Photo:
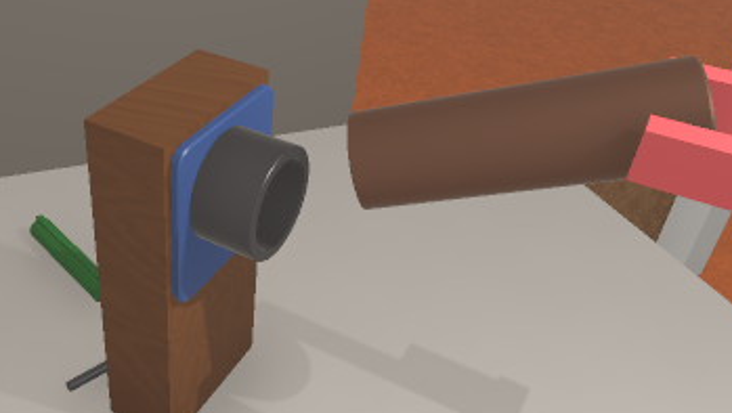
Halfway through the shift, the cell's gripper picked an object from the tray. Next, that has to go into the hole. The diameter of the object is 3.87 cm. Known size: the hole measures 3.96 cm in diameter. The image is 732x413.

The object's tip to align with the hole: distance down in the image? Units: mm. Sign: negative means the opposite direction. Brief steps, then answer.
Leading end at (359, 160), hole at (281, 204)
Gap along the axis ≈ 22.8 mm
Pushed straight in, it lands at (308, 143)
Its miss has a component of 66.4 px up in the image
Scale that way ≈ 2.49 px/mm
Offset = 66.4 / 2.49 = 26.7 mm
Final answer: 26.7
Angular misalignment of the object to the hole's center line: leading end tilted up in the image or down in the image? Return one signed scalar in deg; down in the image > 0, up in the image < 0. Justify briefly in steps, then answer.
Leading end at (359, 160)
50 mm back along its center line: (493, 141)
If it were straight, that would be at (486, 202)
The difference has a component of 60.5 px up in the image
At about 2.75 px/mm, that's 60.5 / 2.75 = 22.0 mm
Its tail end leans asin(22.0 / 50) = 26° that way, so its leading end points down in the image
Final answer: 26
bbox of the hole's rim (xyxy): [256, 157, 304, 250]
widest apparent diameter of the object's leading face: 98 px
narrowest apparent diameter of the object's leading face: 21 px
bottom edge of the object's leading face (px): (365, 209)
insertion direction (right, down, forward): [-0.85, -0.32, 0.42]
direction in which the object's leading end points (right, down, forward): [-0.92, 0.12, 0.37]
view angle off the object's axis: 78°
